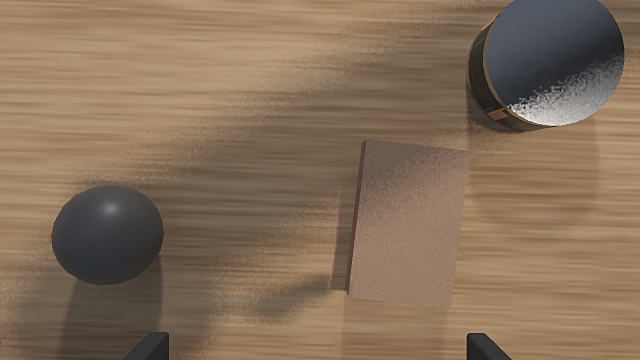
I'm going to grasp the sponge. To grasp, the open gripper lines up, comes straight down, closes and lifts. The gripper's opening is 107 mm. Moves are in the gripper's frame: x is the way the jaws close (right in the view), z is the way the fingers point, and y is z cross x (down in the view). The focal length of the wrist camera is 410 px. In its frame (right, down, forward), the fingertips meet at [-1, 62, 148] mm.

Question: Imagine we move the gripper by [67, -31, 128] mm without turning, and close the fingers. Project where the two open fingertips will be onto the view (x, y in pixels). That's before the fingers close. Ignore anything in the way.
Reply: [338, 223] and [497, 223]

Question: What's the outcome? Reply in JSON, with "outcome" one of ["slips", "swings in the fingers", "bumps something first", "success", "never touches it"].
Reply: {"outcome": "success"}

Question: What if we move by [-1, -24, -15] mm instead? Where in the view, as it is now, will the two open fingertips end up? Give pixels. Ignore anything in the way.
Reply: [148, 298] and [478, 299]

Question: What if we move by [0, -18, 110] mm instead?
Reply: [233, 245] and [403, 246]
